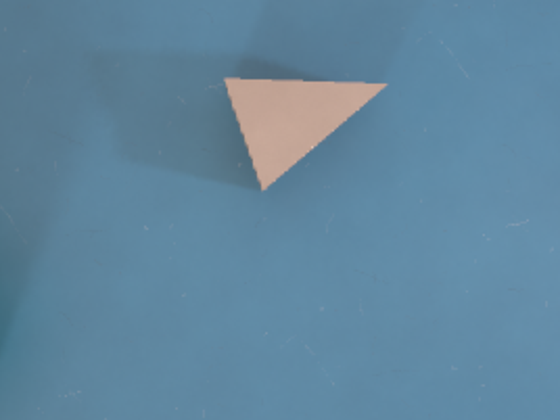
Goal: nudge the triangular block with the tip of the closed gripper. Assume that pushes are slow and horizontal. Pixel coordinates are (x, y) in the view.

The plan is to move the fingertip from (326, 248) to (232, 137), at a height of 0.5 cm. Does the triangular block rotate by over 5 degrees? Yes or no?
Yes
